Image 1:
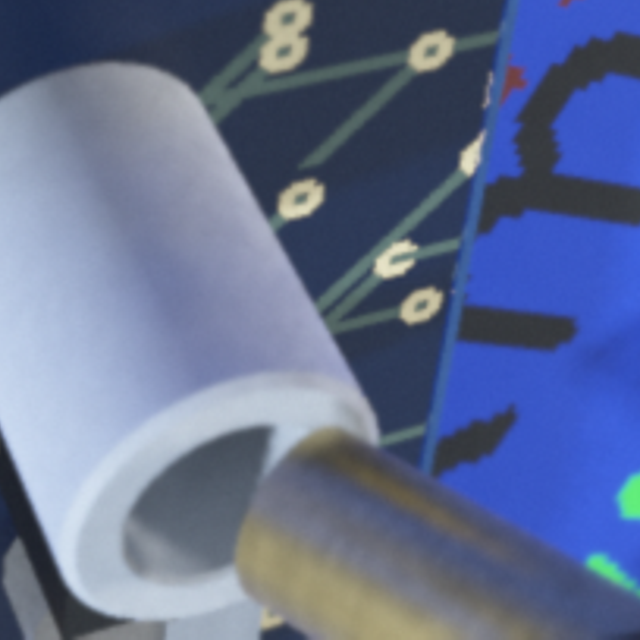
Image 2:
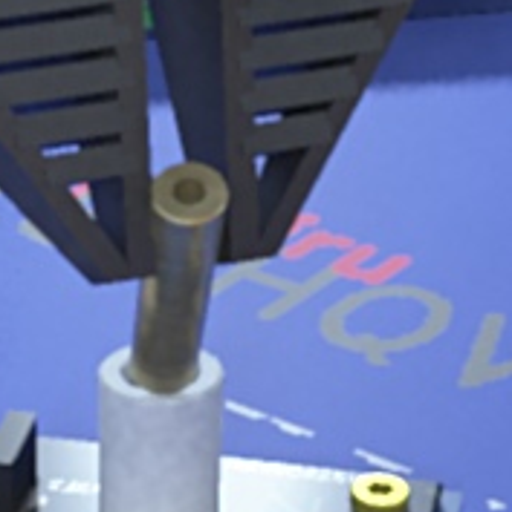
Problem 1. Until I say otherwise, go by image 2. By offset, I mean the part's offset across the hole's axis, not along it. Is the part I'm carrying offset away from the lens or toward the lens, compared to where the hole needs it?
It's offset toward the lens.

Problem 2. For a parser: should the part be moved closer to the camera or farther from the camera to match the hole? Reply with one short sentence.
It should be moved farther from the camera.

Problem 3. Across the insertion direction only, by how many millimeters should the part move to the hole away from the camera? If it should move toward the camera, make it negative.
+2.0 mm

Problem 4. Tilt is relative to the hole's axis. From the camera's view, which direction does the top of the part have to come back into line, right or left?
Left

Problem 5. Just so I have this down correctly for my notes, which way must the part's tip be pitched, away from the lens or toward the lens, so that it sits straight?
Toward

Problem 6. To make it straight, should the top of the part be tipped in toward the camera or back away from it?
It should be tipped 27 degrees back away from the camera.

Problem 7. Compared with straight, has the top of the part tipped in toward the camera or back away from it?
It has tipped 27 degrees in toward the camera.
